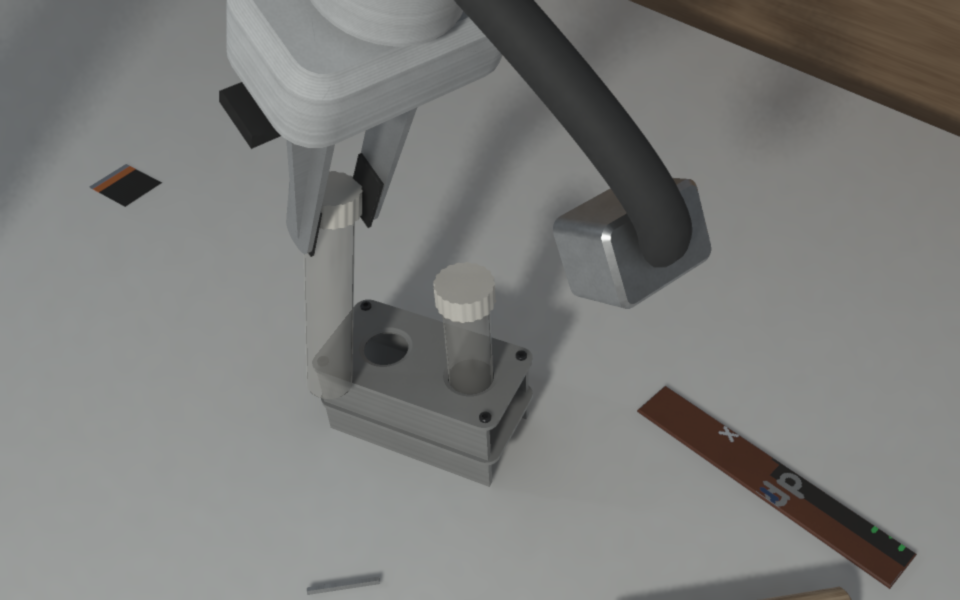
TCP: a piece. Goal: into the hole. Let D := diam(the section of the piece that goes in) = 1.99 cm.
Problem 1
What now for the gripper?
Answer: Swing the piece's top 9 degrees left and 4 degrees toward the camera, pivoting on its tip. Move the piece 28 mm right and 17 mm away from the camera. Then slide it straight in.
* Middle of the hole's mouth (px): (385, 346)
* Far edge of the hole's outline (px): (382, 331)
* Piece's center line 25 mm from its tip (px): (329, 342)
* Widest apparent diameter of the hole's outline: 45 px
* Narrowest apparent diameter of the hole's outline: 32 px
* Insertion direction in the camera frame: [0.04, 0.71, 0.70]
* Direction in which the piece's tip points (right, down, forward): [-0.10, 0.77, 0.62]
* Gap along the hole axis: 2 mm
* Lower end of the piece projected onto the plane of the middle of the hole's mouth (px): (330, 387)
